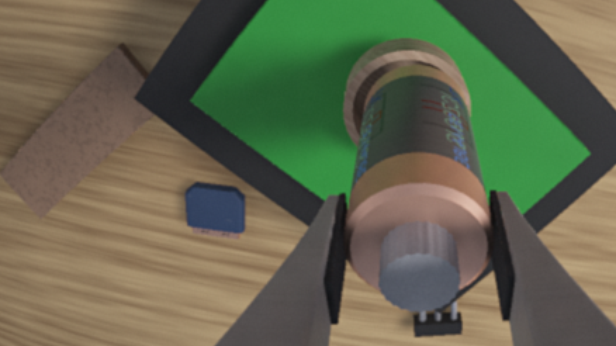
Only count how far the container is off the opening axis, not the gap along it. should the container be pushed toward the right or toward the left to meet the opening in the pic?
toward the left
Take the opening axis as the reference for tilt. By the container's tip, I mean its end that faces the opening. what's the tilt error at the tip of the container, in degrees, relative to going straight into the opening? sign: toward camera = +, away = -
+2°
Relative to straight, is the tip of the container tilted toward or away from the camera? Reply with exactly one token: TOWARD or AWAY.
TOWARD
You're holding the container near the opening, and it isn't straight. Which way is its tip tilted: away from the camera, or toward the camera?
toward
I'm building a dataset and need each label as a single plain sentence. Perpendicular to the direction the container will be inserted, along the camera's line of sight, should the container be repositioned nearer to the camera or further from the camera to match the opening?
It should be repositioned further from the camera.
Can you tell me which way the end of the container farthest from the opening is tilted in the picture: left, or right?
Left
